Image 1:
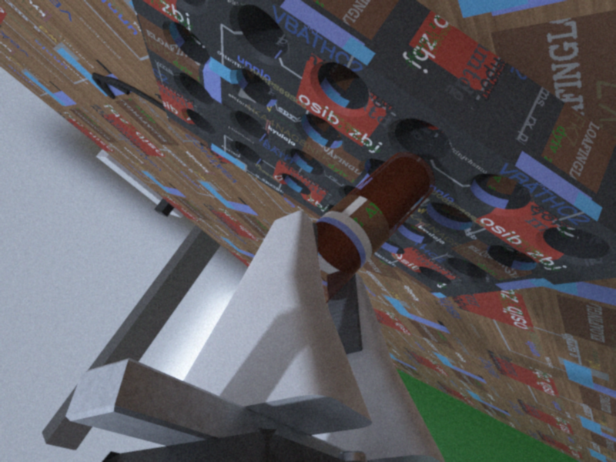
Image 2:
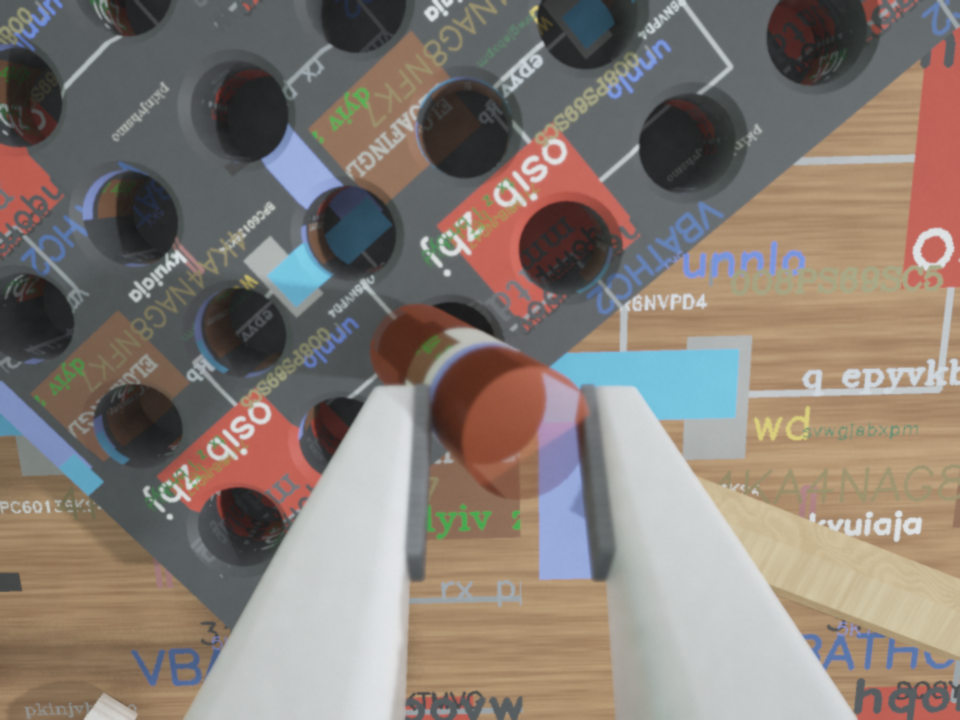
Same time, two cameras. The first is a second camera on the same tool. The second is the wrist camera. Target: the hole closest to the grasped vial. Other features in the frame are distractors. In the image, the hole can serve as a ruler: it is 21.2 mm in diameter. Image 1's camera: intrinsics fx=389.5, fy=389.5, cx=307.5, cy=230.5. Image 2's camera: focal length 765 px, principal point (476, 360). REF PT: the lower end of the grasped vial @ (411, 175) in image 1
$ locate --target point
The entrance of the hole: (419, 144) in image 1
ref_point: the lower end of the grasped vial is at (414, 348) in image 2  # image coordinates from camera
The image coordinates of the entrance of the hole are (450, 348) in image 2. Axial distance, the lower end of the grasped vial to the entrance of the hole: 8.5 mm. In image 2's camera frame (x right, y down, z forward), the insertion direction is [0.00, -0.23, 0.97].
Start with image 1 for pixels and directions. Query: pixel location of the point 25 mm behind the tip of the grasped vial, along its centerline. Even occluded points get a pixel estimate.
(373, 211)

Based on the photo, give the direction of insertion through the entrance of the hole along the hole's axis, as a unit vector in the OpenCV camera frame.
[0.51, -0.81, 0.29]

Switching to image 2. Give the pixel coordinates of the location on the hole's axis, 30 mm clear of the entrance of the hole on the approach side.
(445, 382)

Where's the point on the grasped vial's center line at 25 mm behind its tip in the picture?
(450, 375)

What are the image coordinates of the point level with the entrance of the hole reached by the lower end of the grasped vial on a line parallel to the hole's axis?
(417, 340)

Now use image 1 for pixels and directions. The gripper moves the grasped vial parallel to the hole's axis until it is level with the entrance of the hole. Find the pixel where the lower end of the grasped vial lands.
(421, 157)

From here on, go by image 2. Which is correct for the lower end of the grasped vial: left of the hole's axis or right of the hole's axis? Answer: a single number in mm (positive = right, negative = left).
-8

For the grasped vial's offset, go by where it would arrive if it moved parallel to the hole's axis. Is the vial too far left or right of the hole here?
left

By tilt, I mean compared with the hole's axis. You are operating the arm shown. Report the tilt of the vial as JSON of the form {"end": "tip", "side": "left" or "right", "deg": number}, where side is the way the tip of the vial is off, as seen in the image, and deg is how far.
{"end": "tip", "side": "left", "deg": 20}

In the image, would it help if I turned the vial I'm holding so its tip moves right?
Yes

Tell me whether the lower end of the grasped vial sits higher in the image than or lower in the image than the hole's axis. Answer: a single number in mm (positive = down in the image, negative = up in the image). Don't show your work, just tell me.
-2

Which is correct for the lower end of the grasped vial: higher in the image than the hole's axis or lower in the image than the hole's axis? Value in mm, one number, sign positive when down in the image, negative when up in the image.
-2

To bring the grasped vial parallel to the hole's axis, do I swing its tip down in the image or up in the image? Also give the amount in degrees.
0 deg
